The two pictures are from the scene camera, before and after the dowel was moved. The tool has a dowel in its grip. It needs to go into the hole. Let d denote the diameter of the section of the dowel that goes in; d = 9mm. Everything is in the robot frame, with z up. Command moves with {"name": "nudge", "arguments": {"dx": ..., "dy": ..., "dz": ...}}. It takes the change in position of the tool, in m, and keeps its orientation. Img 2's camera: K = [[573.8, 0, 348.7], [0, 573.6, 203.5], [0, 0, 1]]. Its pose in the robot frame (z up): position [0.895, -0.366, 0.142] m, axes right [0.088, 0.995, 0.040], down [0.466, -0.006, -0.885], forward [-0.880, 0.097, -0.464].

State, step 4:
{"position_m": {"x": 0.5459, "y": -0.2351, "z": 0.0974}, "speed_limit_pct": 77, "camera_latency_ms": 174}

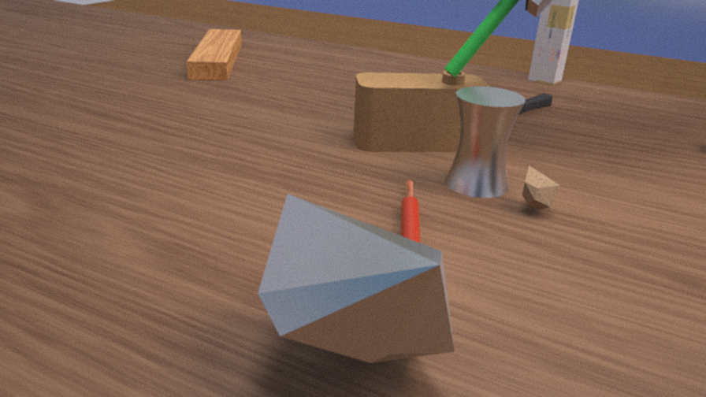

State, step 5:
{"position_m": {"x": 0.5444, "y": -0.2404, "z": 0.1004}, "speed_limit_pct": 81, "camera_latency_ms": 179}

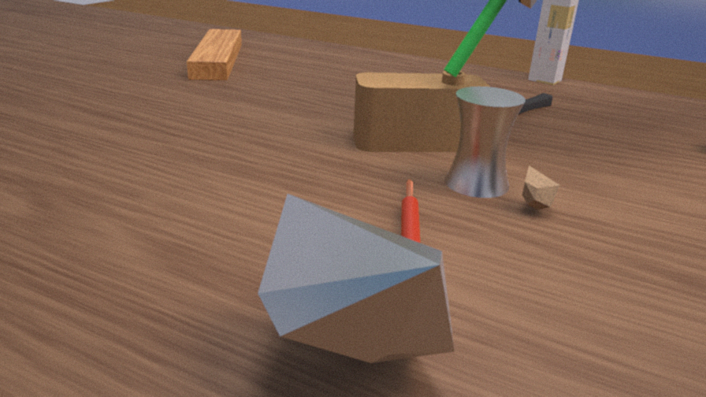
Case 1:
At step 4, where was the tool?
{"x": 0.5459, "y": -0.2351, "z": 0.0974}
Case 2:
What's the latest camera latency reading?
179 ms
